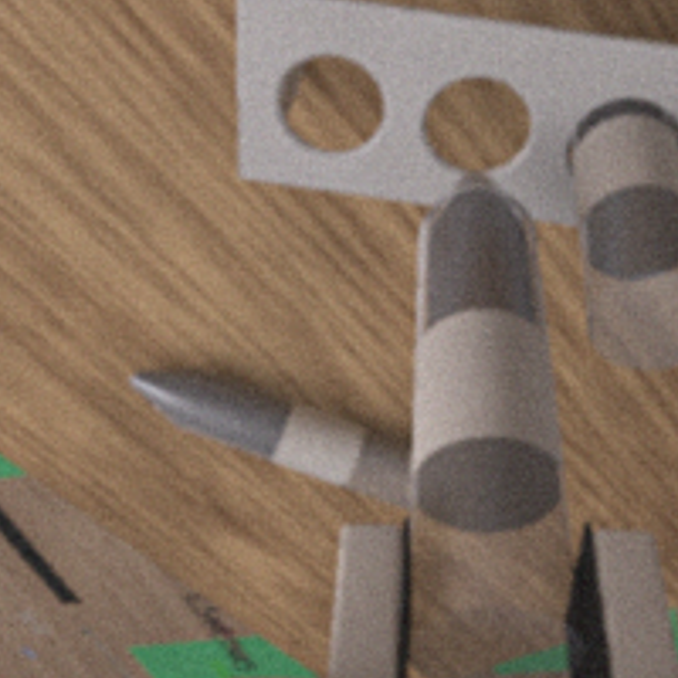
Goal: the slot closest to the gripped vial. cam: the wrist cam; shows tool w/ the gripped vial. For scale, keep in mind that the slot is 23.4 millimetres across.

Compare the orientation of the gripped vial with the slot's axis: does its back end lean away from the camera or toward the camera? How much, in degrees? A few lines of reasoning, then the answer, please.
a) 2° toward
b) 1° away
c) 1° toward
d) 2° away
Tip at (474, 181)
50 mm back along its center line: (481, 343)
If it were straight, that would be at (466, 337)
The difference has a component of 6.3 px away from the camera
At about 4.47 px/mm, that's 6.3 / 4.47 = 1.4 mm
Its back end leans asin(1.4 / 50) = 2° that way, so its tip points toward the camera
Answer: d
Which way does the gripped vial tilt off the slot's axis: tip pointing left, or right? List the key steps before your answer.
Tip at (474, 181)
50 mm back along its center line: (481, 343)
If it were straight, that would be at (466, 337)
The difference has a component of 16.0 px right
At about 5.9 px/mm, that's 16.0 / 5.9 = 2.7 mm
Its back end leans asin(2.7 / 50) = 3° that way, so its tip points left
Answer: Left
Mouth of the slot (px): (478, 129)
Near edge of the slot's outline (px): (480, 79)
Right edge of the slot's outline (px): (531, 131)
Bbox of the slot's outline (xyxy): [425, 79, 531, 175]
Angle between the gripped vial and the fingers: 0°
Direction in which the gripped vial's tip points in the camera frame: [0.04, -0.70, 0.71]
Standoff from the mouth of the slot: 18.1 mm
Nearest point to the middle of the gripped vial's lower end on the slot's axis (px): (475, 172)
